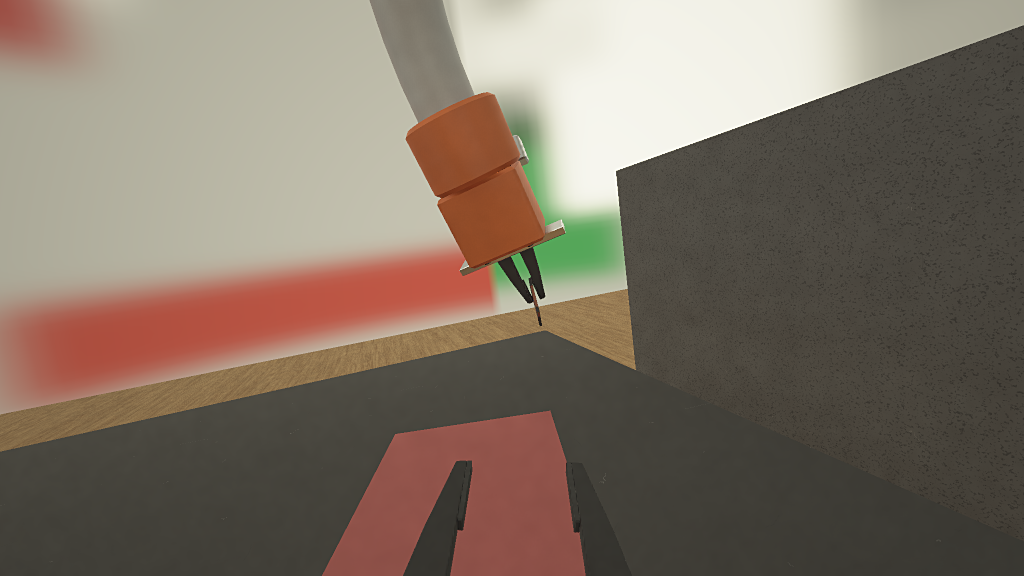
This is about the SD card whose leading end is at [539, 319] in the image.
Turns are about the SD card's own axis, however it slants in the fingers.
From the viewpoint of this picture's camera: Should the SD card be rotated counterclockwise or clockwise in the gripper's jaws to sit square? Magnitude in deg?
15° counterclockwise
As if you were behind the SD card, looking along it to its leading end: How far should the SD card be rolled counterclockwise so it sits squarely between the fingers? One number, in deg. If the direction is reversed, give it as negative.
-15
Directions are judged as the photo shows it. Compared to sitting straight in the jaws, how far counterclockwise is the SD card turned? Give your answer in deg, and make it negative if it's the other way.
-15
